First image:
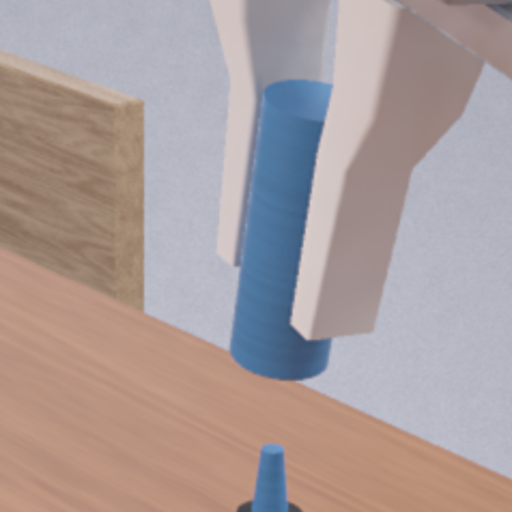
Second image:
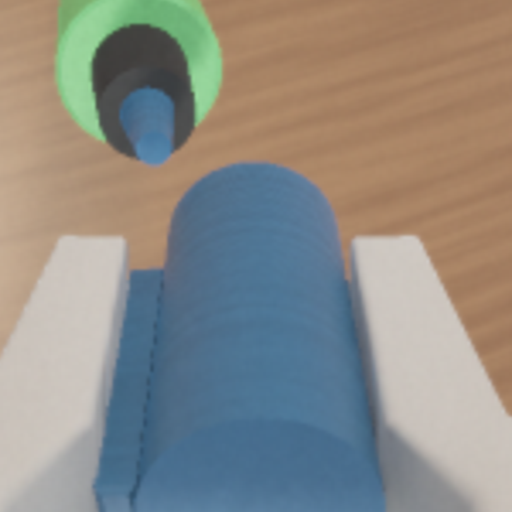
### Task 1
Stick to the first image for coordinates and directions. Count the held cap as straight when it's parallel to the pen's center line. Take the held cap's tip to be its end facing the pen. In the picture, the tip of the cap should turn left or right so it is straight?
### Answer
right

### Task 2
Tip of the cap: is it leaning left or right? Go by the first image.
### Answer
Left.

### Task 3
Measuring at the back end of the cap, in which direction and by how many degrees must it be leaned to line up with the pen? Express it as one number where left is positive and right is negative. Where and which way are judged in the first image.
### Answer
+6°

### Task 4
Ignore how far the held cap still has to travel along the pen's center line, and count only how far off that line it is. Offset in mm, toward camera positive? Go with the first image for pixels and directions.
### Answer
-8.8 mm

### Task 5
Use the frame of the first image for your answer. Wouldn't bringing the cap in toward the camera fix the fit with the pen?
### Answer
Yes

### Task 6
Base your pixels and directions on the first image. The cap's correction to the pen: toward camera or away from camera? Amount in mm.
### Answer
Toward camera, 8.8 mm.

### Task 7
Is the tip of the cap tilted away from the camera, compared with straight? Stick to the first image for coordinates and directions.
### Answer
Yes
